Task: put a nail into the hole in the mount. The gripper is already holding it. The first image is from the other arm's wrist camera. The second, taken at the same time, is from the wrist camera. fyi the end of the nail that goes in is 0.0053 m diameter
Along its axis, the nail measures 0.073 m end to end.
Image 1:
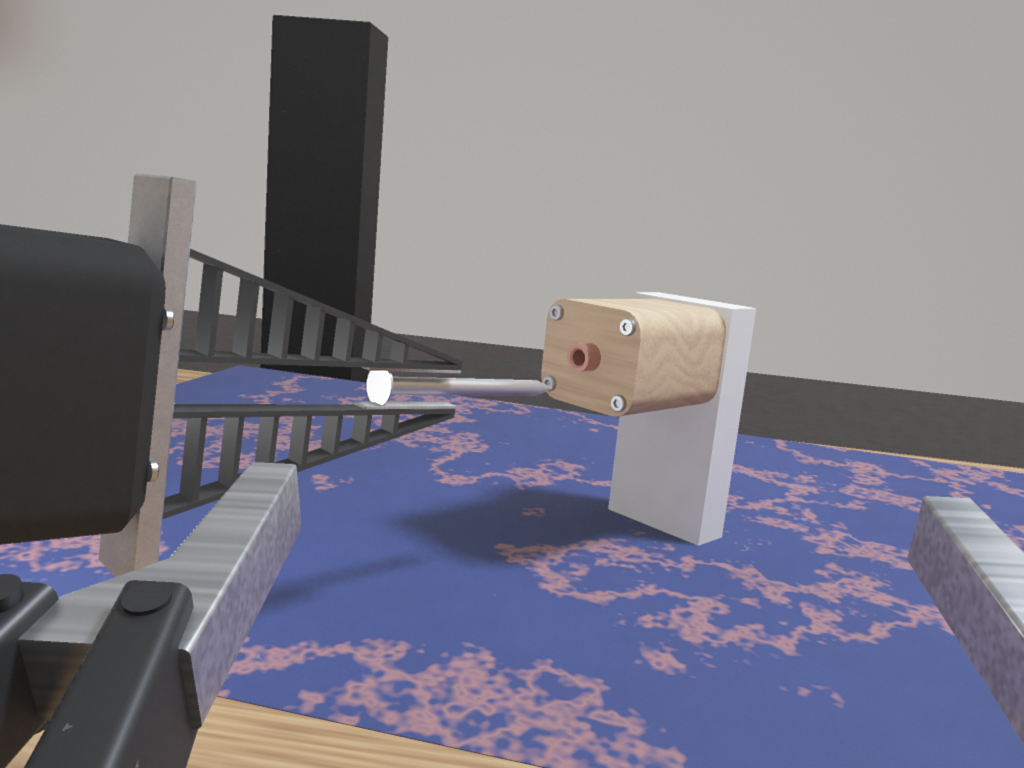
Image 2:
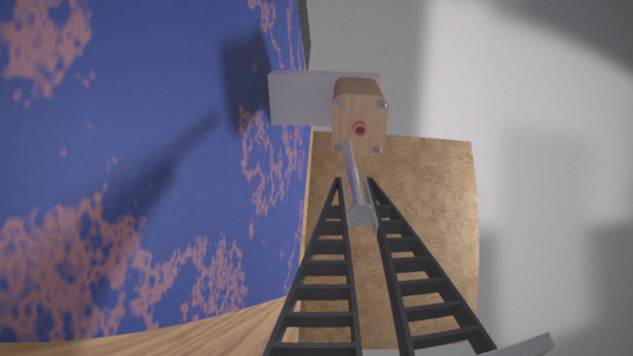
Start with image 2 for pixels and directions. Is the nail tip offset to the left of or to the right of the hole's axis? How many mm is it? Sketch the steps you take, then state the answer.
Tip at (344,138), hole at (360,131)
Gap along the axis ≈ 12.0 mm
Pushed straight in, it lands at (344,130)
Its miss has a component of 15.2 px to the left
Scale that way ≈ 1.5 px/mm
Offset = 15.2 / 1.5 = 10.1 mm
Final answer: 10.1 mm left

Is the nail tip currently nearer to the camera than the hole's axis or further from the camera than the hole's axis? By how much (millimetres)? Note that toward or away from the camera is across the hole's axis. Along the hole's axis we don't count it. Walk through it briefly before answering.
Image 2: tip at (344,138), hole at (360,131)
Image 1: tip at (551,388), hole at (577,357)
Let g be the gap along the axis, d the offset away from image 2's camera, and s the offset to the right in image 2
s ≈ -10.2 mm
In image 2 it looks 3.0 mm out along the axis: 0.41 g + 0.91 d + 0.06 s = 3.0
In image 1 it looks 9.9 mm out along the axis: 0.67 g - 0.74 d - 0.08 s = 9.9
Solving: g = 12.0 mm, d = -1.4 mm
Final answer: 1.4 mm nearer
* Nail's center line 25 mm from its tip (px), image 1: (499,387)
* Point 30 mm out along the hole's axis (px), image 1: (517,362)
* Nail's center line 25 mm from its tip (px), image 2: (348,157)
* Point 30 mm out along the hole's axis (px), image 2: (362,152)
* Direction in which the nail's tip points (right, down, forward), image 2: [0.00, -0.55, 0.84]
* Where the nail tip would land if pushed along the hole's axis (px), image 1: (574,385)

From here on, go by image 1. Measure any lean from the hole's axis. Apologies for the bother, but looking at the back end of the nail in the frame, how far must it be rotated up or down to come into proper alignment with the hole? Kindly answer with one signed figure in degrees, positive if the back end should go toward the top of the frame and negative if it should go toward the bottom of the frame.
-5°

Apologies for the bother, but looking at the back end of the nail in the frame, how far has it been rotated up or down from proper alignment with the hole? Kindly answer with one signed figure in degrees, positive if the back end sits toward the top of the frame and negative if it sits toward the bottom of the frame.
+5°
